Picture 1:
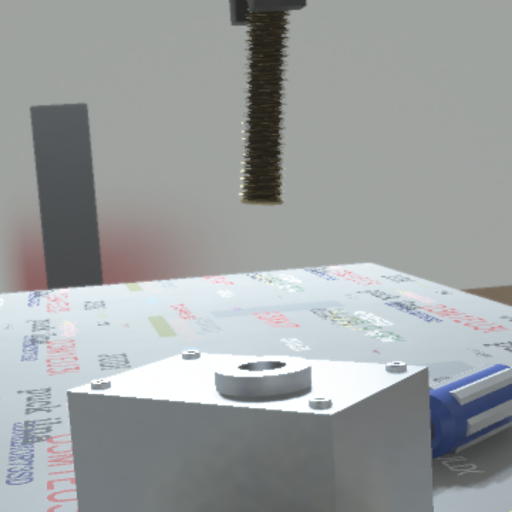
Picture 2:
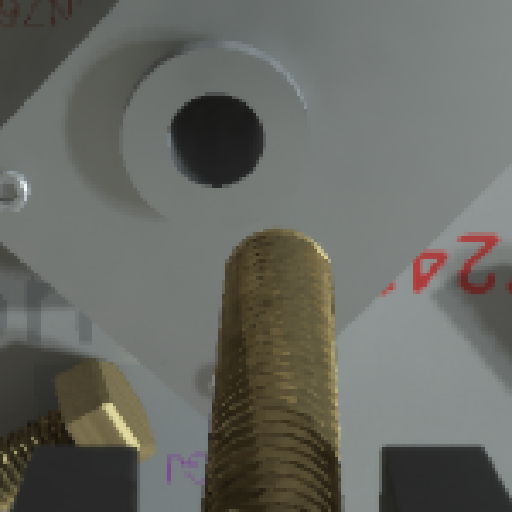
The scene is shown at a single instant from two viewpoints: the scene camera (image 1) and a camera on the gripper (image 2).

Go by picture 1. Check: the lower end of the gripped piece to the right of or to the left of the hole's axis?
Right
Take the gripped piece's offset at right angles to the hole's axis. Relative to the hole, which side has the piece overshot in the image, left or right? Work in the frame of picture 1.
Right
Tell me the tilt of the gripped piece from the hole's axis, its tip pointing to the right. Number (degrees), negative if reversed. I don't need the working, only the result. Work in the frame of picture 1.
-6
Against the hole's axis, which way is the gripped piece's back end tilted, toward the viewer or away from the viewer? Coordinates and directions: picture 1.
Toward
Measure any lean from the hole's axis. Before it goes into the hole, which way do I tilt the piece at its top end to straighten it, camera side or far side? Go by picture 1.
Far side
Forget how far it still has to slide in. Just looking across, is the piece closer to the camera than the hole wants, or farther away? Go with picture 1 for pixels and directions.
farther away
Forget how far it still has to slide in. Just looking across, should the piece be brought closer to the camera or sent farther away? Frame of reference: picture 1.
closer
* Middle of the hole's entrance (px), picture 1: (262, 365)
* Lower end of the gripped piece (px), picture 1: (261, 203)
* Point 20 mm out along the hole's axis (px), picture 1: (256, 275)
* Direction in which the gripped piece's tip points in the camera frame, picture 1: [-0.03, 0.98, 0.21]
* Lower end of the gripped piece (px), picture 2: (278, 274)
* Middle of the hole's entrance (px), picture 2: (216, 140)
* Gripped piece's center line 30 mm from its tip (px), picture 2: (273, 448)
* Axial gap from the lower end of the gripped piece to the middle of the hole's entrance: 0.0353 m
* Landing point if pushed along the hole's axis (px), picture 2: (264, 167)
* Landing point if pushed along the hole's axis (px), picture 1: (271, 360)
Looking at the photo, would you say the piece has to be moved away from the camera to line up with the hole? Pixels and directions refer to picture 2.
No
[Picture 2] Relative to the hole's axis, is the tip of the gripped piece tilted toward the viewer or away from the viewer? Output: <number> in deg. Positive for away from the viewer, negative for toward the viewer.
-5
